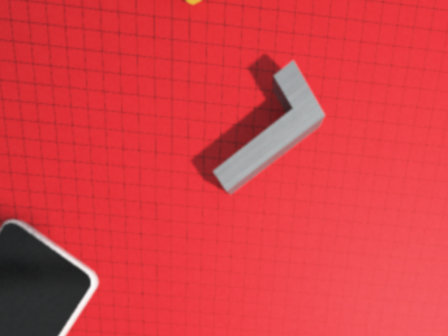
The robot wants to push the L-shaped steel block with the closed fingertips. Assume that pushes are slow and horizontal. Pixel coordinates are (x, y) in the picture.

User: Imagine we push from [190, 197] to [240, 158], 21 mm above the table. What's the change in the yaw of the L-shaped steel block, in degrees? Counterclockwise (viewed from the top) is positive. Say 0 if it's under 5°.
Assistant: 0
